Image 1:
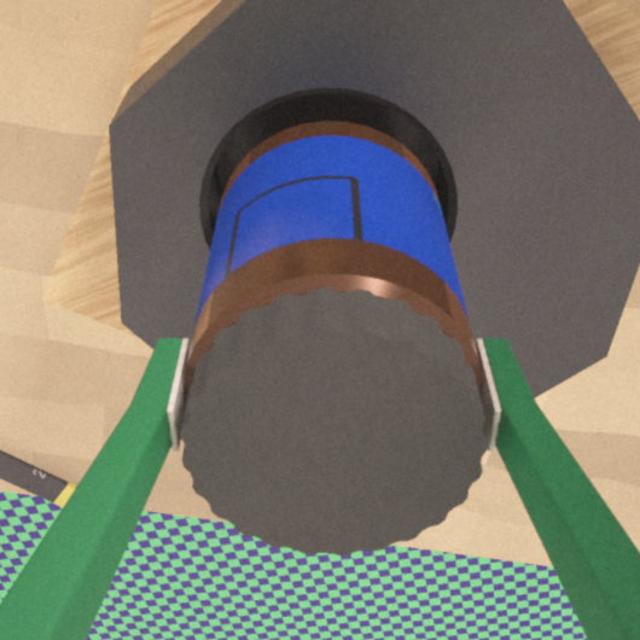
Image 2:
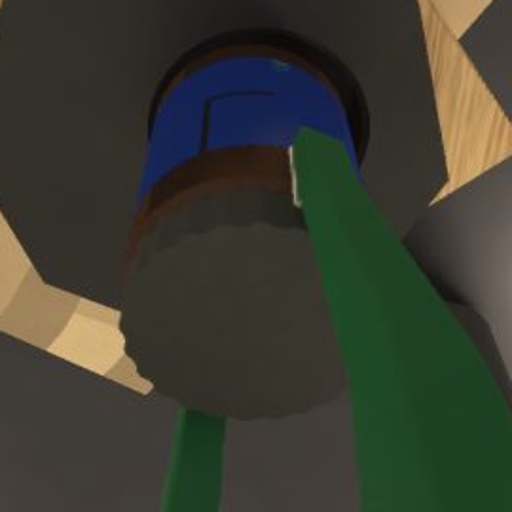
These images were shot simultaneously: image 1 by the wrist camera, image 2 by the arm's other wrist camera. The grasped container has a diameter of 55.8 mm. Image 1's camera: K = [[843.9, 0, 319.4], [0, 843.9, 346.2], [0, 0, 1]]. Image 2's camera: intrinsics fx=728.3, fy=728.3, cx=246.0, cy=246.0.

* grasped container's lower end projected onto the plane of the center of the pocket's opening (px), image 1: (329, 223)
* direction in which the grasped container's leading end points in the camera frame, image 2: [0.00, -0.59, 0.81]
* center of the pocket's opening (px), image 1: (328, 215)
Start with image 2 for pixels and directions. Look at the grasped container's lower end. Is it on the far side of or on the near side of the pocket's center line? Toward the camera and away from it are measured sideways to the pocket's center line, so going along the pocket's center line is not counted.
near side
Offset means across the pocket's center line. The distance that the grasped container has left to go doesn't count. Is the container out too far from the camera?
No
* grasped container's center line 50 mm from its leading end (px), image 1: (331, 338)
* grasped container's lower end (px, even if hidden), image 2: (250, 134)
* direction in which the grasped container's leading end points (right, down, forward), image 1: [0.00, -0.59, 0.81]
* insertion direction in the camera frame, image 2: [0.00, -0.59, 0.81]
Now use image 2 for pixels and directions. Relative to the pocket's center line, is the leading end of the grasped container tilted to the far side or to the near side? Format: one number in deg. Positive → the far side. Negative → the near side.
0
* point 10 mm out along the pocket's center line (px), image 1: (328, 234)
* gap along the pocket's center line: 0.2 mm
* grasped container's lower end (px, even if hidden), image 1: (329, 224)
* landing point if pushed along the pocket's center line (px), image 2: (250, 134)
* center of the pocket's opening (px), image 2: (258, 136)
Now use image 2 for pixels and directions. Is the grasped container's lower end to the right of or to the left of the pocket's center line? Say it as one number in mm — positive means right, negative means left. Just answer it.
-2.4
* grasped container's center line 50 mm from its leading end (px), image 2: (251, 233)
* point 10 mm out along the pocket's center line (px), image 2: (259, 152)
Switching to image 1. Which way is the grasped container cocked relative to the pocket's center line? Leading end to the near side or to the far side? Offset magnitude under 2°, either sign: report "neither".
neither
